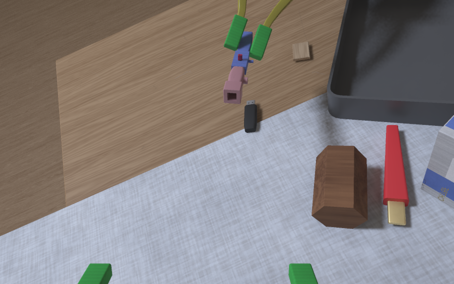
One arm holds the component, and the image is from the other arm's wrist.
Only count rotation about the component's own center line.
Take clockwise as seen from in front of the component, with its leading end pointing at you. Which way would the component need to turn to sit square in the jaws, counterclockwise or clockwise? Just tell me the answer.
clockwise
